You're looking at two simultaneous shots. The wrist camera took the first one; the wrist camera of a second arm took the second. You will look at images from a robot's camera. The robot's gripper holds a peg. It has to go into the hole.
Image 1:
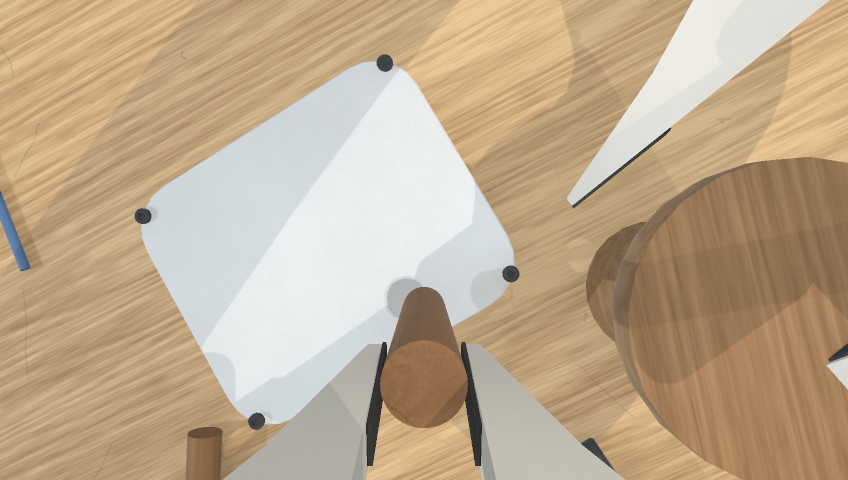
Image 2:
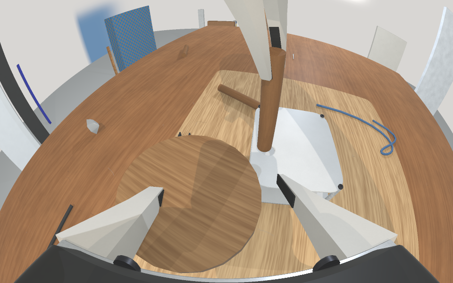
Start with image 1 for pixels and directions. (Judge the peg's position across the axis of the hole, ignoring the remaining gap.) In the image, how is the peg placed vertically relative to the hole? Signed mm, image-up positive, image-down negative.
-1.6 mm

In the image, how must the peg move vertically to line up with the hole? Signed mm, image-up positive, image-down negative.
+1.6 mm

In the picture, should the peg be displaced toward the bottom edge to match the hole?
No

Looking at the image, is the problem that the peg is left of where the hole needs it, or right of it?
It's right of it.

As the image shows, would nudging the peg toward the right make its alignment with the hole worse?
Yes

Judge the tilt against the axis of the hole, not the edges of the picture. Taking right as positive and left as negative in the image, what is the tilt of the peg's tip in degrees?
-5.9°

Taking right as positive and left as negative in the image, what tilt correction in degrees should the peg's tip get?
5.9°

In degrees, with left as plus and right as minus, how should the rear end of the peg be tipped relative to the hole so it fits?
+5.9°
